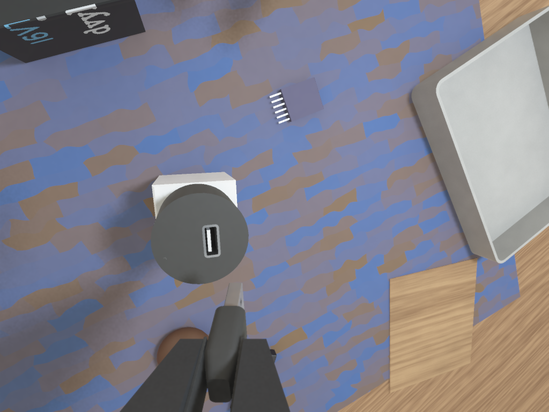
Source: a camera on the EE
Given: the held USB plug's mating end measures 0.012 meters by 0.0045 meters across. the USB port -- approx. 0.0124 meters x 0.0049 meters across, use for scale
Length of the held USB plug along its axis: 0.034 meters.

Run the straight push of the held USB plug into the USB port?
No. Tilt the held USB plug's tail end 20° right and 11° toward the camera, pivoting on its leading end. Shift the held USB plug 2.9 mm left and 12.2 mm toward the camera. Then push it straight in.

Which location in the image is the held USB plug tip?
(236, 295)

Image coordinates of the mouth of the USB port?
(211, 241)

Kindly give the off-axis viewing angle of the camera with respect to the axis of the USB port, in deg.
18

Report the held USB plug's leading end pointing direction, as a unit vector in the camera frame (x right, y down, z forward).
[0.00, -0.44, 0.90]

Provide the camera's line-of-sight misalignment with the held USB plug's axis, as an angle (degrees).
43

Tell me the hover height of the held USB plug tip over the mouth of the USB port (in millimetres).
29.7

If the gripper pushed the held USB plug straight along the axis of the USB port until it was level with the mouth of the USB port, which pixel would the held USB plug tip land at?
(226, 264)

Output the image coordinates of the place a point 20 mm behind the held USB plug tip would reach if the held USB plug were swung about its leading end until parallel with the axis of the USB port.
(248, 328)
